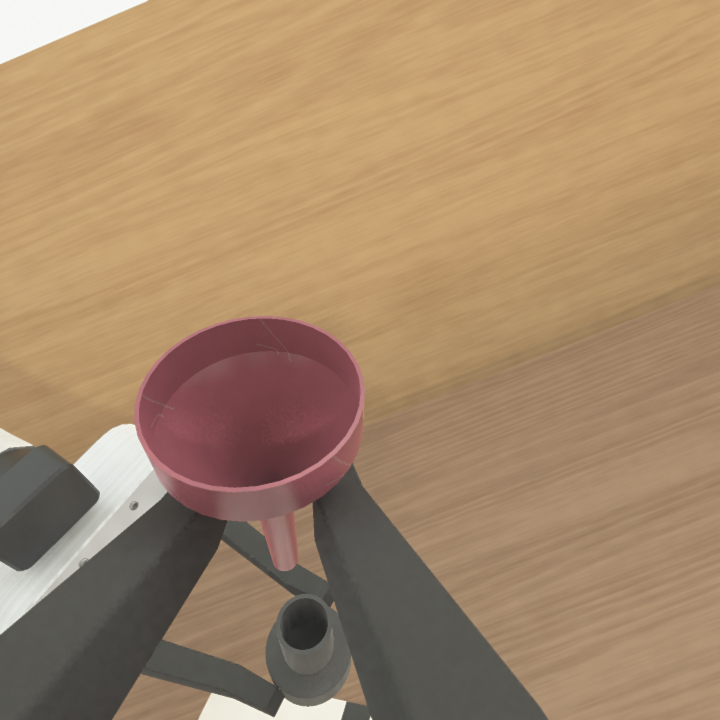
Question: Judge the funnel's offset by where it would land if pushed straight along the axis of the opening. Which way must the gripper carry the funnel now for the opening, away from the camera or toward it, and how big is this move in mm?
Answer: Away from the camera, 0.8 mm.

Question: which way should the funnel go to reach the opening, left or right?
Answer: right

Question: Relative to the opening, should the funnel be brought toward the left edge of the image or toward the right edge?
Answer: It should be brought toward the right edge.
